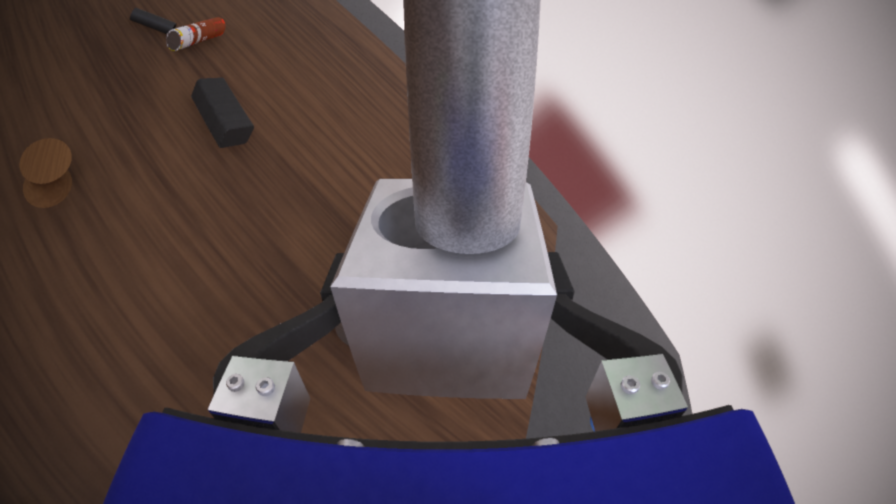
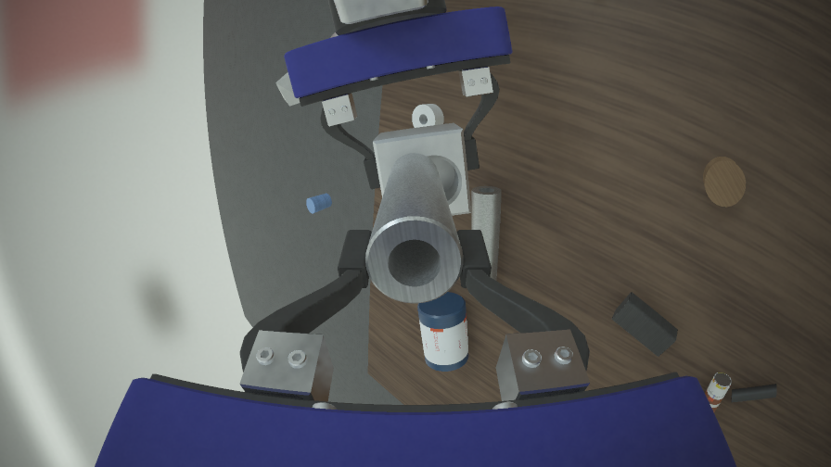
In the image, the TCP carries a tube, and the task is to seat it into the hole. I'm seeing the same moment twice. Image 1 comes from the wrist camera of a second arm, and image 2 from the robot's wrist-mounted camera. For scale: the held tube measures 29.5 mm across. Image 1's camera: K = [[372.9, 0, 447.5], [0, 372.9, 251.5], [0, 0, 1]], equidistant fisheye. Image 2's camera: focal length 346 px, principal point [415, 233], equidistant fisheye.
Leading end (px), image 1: [467, 220]
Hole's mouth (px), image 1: [428, 213]
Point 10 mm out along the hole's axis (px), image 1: [427, 183]
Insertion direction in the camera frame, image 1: [0.01, 0.78, 0.63]
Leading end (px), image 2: [414, 177]
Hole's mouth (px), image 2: [434, 182]
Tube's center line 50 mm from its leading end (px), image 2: [414, 201]
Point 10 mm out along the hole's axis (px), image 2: [435, 186]
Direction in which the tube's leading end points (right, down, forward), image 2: [0.00, -0.38, 0.92]
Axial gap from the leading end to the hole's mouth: 1.5 mm
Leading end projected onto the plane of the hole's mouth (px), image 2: [414, 176]
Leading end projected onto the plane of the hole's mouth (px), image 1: [467, 225]
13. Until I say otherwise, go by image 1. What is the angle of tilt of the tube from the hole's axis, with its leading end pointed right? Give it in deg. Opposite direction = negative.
0
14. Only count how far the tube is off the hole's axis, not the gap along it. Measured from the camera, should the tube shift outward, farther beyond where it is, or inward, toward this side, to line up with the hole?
Outward
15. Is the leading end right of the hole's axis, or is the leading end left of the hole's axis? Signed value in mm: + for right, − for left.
+11.3
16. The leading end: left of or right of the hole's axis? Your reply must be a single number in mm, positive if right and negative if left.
+11.3
